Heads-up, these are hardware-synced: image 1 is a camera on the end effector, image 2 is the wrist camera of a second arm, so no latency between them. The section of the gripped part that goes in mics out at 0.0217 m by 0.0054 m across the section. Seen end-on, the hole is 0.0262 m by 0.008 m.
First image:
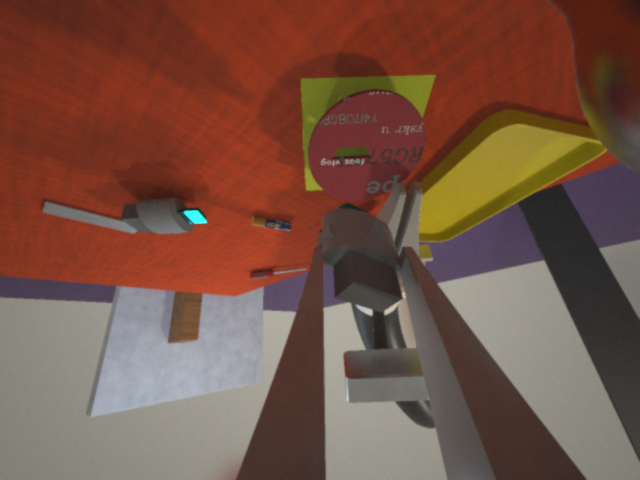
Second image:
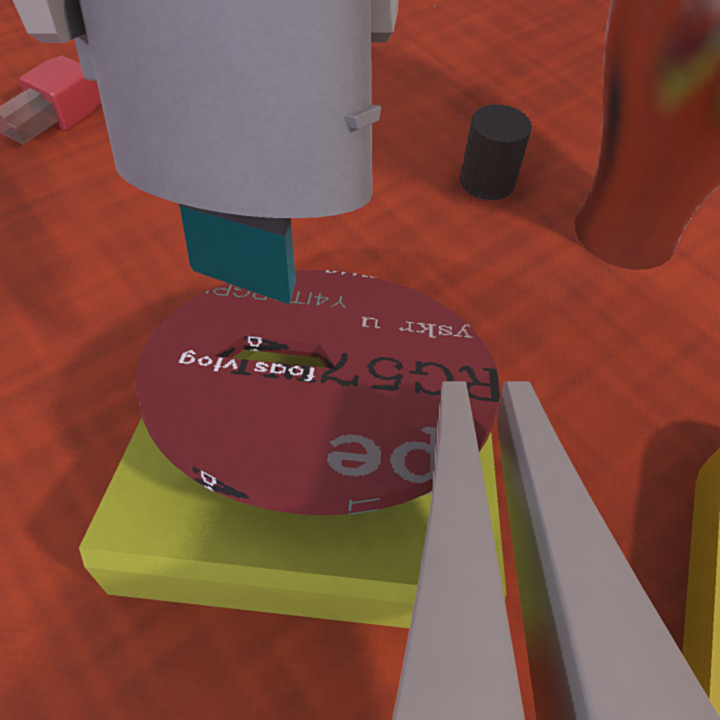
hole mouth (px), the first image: (351, 153)
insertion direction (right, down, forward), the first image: [-0.09, -0.76, 0.65]
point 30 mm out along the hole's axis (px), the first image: (361, 181)
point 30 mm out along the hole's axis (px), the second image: (278, 224)
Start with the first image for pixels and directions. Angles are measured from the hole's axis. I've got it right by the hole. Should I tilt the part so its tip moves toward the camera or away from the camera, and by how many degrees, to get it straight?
Tip toward the camera, 5°
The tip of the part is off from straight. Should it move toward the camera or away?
toward
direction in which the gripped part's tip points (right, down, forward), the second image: [0.02, 0.82, 0.57]
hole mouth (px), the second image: (278, 351)
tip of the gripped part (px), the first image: (355, 209)
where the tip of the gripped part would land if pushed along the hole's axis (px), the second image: (253, 416)
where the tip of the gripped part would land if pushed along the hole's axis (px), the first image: (347, 180)
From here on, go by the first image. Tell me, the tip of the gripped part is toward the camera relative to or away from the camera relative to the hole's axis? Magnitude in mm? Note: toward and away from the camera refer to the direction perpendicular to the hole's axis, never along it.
away, 19.3 mm
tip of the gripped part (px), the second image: (249, 280)
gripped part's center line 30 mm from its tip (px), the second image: (226, 90)
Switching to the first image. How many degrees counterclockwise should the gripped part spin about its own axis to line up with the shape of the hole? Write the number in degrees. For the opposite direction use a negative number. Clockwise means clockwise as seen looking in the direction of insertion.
30
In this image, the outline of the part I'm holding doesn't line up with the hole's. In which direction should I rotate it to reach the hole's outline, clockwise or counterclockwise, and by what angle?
Counterclockwise, 30°.
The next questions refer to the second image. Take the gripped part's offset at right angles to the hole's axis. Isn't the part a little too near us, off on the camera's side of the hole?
Yes
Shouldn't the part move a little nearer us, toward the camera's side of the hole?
No
